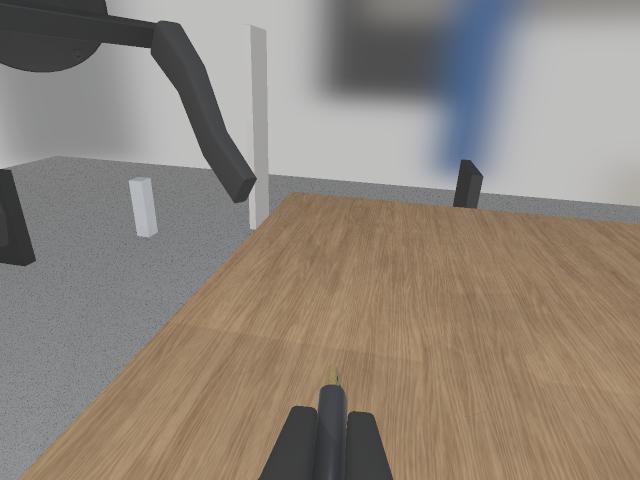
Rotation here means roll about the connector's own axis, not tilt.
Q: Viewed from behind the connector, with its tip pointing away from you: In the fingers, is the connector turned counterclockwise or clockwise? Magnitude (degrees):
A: Counterclockwise, 15°

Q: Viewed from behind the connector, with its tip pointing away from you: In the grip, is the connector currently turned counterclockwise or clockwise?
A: Counterclockwise

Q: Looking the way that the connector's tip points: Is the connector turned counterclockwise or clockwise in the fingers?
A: Counterclockwise

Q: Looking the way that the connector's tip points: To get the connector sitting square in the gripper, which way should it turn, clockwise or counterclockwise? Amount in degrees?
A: Clockwise, 15°
